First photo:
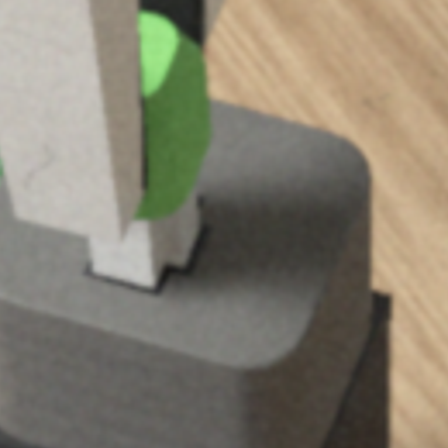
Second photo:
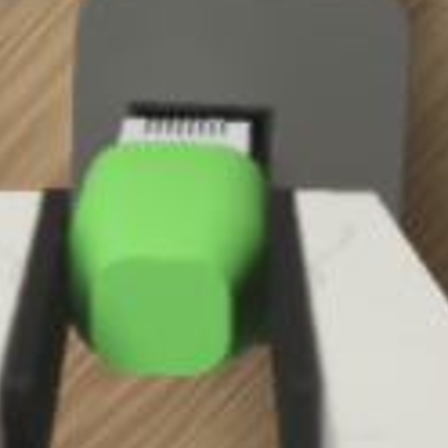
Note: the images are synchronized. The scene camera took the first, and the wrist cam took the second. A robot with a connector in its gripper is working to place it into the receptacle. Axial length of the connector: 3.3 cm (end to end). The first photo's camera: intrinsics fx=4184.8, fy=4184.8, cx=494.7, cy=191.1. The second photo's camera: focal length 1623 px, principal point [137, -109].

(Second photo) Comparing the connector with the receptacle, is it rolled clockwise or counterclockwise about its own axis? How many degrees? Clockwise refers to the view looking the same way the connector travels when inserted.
Counterclockwise, 2 degrees

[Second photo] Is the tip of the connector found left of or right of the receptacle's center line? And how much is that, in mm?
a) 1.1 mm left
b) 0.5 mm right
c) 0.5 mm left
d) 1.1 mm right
a

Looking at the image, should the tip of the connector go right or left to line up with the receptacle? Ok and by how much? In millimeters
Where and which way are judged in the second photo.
Right, 1.1 mm

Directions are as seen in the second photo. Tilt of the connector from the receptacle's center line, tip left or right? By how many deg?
Right, 2 degrees

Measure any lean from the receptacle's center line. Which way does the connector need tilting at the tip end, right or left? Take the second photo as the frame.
Left
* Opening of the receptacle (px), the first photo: [144, 235]
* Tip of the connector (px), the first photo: [141, 236]
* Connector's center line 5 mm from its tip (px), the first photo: [138, 210]
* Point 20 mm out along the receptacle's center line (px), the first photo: [136, 121]
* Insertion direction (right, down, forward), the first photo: [-0.03, 0.59, 0.81]
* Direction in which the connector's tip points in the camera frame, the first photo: [-0.02, 0.56, 0.83]
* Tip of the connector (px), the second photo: [186, 153]
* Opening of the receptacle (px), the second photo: [199, 146]
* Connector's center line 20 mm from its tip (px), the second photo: [172, 242]
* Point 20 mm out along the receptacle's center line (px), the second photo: [195, 235]
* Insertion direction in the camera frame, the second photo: [0.05, -0.21, 0.98]
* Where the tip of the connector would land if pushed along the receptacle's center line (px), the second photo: [187, 147]
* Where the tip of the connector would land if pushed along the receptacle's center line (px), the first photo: [142, 244]
